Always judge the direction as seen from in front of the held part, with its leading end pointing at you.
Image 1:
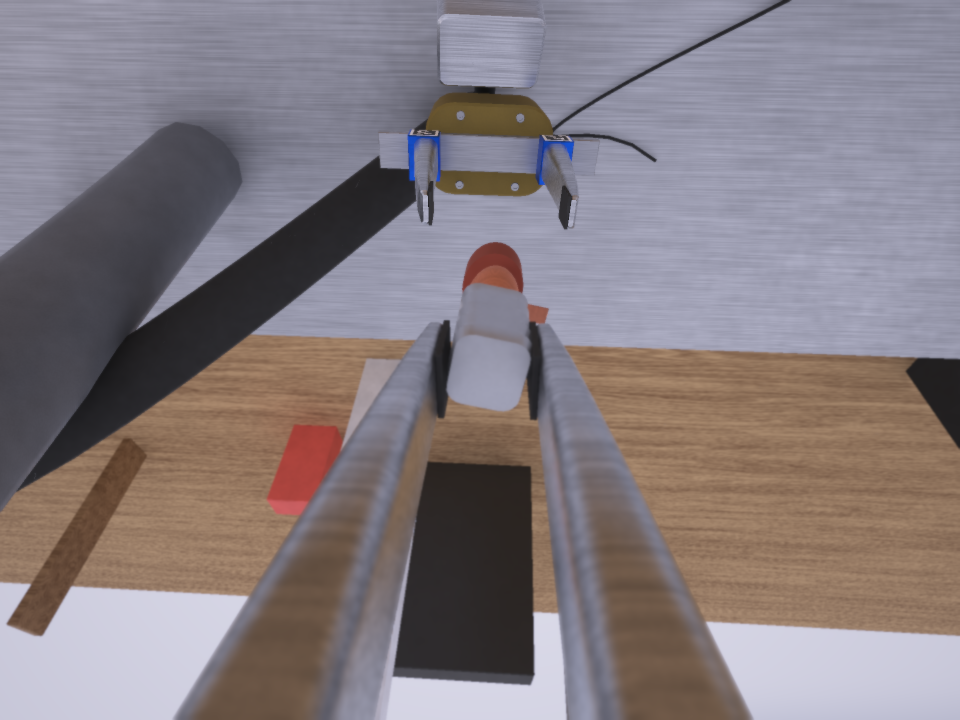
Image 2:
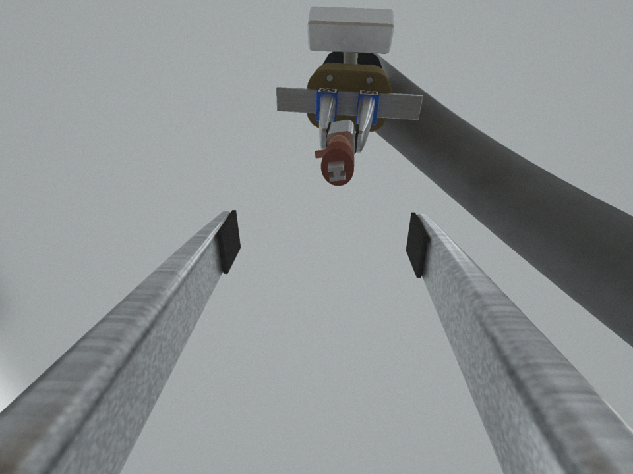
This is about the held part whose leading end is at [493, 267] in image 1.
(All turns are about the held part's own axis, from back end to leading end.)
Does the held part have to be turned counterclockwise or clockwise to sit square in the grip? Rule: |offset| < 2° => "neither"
Clockwise
